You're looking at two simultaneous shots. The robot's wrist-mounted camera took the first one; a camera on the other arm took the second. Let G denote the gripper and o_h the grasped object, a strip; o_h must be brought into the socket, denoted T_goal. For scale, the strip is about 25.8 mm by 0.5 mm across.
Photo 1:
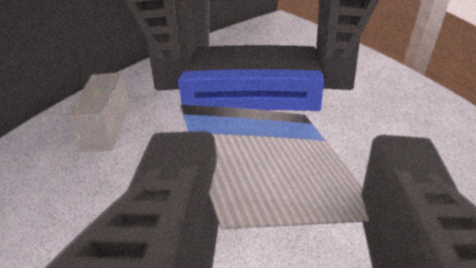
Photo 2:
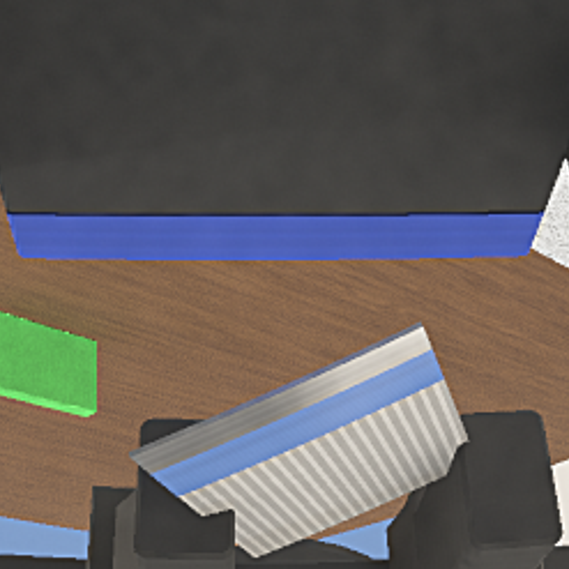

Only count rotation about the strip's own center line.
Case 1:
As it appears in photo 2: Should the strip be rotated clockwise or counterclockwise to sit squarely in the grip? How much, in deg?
Clockwise, 17 deg

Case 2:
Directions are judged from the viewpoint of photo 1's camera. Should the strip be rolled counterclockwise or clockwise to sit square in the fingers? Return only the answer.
Counterclockwise

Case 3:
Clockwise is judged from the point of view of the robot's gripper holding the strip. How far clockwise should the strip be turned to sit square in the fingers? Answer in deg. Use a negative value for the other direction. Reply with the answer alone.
-17

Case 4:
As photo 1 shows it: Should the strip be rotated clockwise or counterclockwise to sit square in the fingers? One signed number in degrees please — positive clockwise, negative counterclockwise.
-17
